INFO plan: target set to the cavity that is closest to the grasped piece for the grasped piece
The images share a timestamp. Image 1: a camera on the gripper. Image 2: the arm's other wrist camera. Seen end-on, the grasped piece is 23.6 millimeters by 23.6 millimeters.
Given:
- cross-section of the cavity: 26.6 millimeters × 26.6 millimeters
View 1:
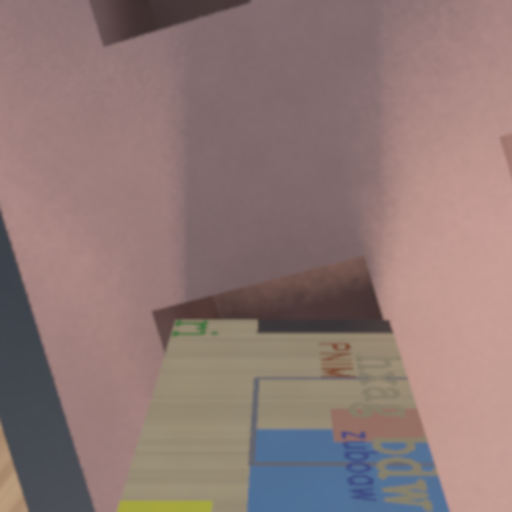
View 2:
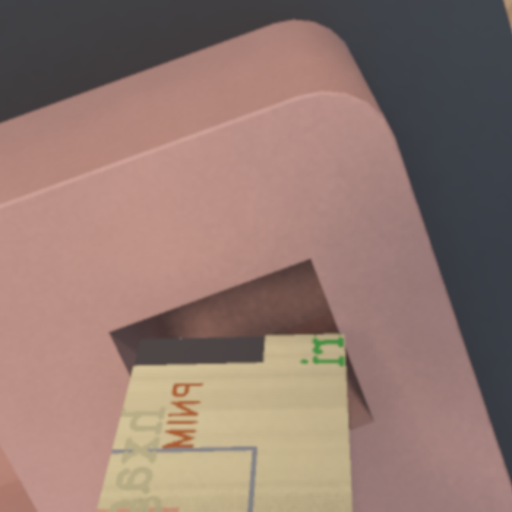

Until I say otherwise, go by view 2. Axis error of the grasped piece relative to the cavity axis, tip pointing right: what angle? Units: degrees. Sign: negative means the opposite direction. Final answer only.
8

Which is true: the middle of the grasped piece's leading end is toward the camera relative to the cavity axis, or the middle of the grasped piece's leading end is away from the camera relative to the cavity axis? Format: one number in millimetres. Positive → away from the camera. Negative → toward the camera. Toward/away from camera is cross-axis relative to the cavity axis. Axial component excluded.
-0.5

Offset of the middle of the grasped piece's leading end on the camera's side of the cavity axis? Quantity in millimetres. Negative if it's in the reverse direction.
0.5

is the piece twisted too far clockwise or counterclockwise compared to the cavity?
clockwise

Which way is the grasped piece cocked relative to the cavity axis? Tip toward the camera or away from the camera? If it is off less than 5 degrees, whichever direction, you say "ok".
ok
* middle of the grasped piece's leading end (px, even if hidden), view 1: (282,422)
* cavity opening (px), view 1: (288,390)
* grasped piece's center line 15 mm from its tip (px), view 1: (283,482)
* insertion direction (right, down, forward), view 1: [0.15, -0.08, 0.99]
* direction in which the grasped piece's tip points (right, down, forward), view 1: [0.01, -0.04, 1.00]
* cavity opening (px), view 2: (246,378)
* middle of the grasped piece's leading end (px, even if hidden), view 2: (248,415)
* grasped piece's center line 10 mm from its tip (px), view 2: (242,476)
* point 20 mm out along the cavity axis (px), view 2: (258,489)
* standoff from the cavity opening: 8.0 mm
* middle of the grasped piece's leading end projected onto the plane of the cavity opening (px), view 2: (243,375)
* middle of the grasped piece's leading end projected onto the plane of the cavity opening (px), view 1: (291,394)
